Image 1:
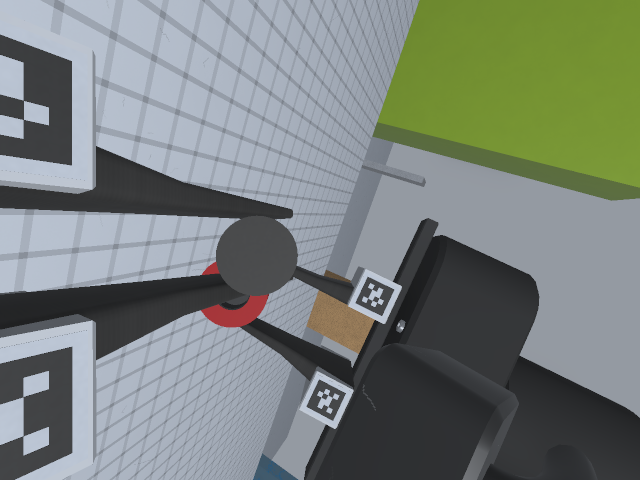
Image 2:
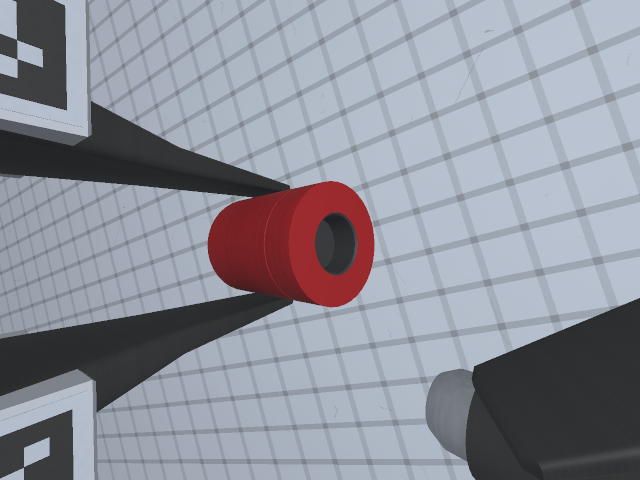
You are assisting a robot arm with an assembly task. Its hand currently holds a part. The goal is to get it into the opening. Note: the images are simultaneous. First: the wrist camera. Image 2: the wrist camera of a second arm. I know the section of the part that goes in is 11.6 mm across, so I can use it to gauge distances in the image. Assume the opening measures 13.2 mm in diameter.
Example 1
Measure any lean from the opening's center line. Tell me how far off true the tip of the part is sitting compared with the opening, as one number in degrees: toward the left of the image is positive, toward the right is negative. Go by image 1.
4°
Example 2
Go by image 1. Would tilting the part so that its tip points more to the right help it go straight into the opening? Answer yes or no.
yes
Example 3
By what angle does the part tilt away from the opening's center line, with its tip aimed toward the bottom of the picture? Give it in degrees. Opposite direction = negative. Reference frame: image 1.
-2
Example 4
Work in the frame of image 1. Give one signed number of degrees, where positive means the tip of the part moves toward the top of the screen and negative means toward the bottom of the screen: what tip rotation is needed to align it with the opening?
-2
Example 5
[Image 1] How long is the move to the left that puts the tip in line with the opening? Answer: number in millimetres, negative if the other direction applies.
+14.1
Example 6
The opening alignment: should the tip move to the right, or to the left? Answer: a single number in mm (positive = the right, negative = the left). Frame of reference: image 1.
-14.1
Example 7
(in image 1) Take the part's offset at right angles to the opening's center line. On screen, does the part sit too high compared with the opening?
Yes
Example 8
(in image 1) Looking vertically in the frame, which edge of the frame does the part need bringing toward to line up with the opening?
The bottom edge
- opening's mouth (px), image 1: [232, 292]
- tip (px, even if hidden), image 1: [262, 241]
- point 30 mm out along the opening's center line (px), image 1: [212, 312]
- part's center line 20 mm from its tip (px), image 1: [260, 245]
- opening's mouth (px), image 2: [337, 243]
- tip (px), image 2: [441, 402]
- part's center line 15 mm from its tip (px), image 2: [560, 452]
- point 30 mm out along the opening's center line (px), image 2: [483, 241]
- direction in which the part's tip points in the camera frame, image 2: [-0.63, 0.03, 0.77]
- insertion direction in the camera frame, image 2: [-0.70, 0.03, 0.72]
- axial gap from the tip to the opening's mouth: 24.0 mm
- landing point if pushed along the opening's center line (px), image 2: [330, 361]
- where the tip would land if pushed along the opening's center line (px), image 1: [268, 239]
